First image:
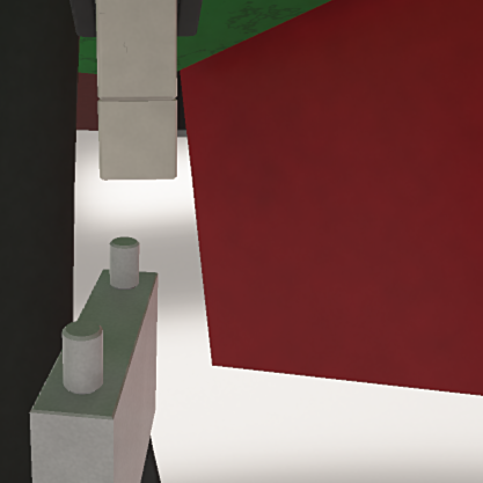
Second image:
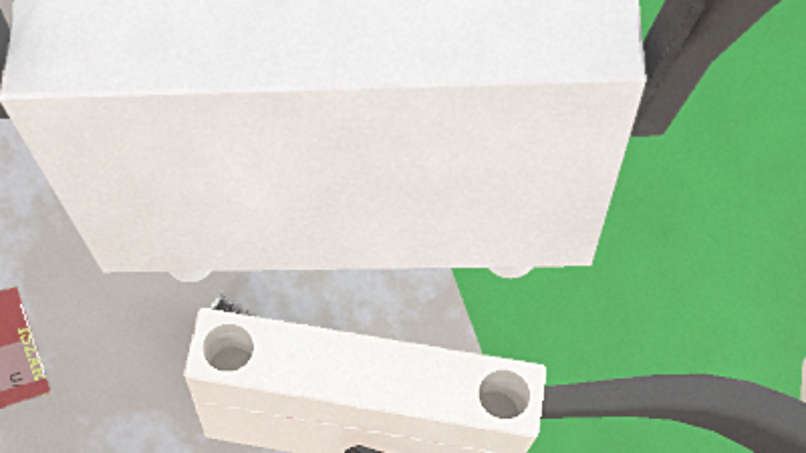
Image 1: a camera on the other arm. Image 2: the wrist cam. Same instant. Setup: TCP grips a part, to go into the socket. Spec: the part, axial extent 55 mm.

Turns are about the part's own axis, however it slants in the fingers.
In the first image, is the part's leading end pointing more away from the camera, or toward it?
Toward
